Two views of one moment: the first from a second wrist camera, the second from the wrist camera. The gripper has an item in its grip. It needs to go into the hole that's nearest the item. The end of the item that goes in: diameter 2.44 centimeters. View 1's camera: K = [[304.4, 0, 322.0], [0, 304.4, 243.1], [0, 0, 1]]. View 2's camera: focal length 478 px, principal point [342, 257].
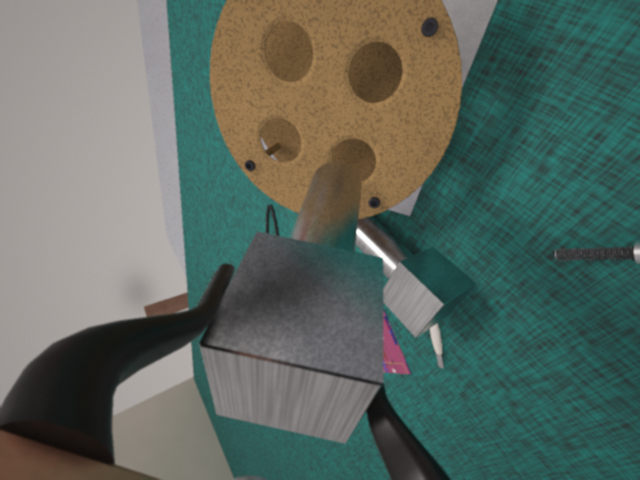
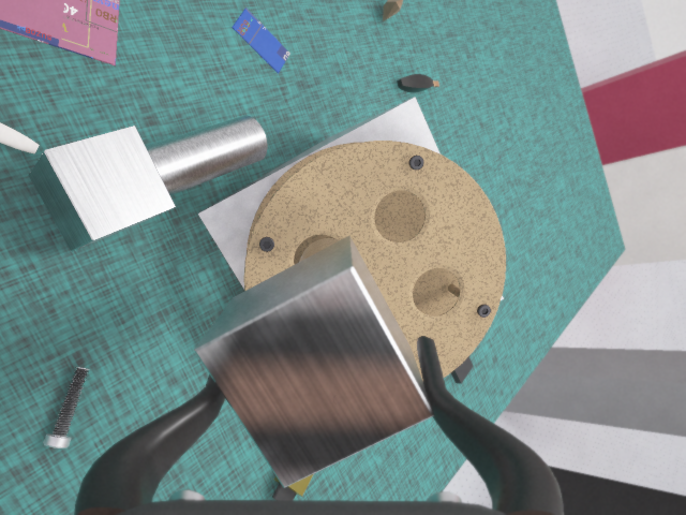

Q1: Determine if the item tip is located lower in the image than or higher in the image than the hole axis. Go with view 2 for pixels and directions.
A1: Higher
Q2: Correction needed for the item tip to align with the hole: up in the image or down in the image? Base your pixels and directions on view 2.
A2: Down
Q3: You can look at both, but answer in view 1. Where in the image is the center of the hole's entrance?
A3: [353, 162]
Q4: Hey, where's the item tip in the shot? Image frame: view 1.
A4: [336, 185]
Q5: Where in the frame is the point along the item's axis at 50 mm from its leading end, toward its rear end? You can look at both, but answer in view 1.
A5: [319, 256]
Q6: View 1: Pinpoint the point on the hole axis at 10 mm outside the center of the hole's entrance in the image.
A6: [349, 168]
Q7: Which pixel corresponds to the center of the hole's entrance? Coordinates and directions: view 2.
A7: [320, 261]
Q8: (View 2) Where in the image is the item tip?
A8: [329, 267]
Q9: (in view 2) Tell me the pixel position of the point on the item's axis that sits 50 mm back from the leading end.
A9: [324, 306]
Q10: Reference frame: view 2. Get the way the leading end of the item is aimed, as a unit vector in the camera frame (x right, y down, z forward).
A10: [0.00, -0.22, 0.98]
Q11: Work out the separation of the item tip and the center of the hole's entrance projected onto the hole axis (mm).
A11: 27.2 mm
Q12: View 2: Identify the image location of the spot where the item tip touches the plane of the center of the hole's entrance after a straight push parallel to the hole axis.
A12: [320, 253]
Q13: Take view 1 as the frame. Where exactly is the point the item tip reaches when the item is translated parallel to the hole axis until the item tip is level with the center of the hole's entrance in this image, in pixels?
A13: [348, 166]
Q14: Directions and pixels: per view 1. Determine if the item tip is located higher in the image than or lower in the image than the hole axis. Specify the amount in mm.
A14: Lower, 2.8 mm
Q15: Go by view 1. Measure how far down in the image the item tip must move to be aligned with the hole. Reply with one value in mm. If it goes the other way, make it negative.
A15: -2.8
